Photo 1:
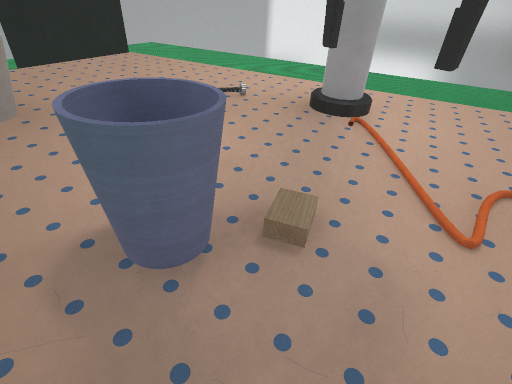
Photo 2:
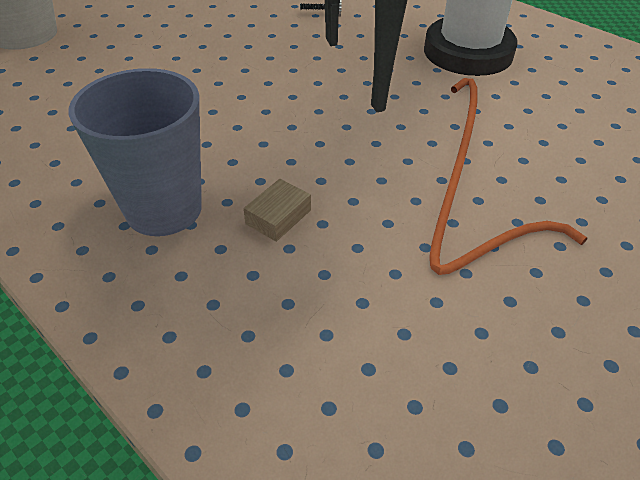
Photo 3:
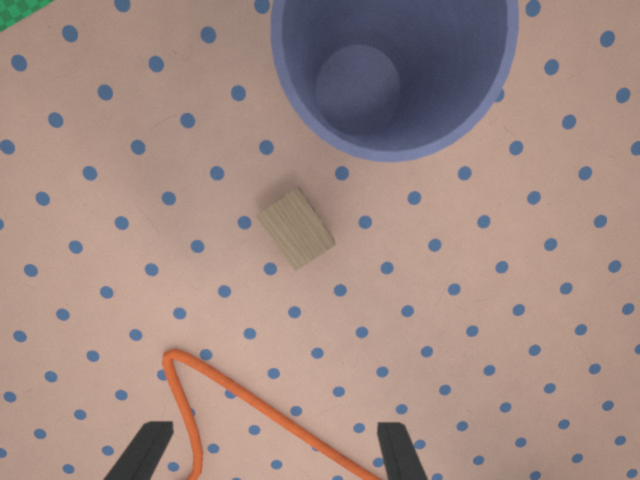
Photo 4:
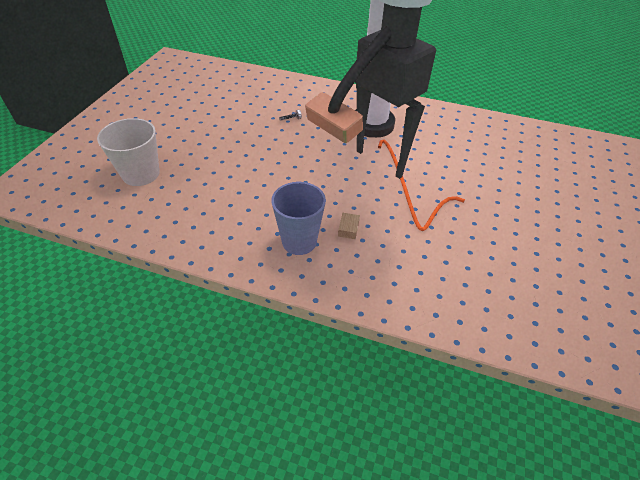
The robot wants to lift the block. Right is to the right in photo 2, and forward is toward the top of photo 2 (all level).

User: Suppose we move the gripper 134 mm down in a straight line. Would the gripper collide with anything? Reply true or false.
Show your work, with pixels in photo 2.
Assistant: Path of the gripper's tip: (353, 73) to (343, 229)
Height above the table: 108 mm to -26 mm
After 109 mm, a finger hits the table at (332, 175).
Answer: true
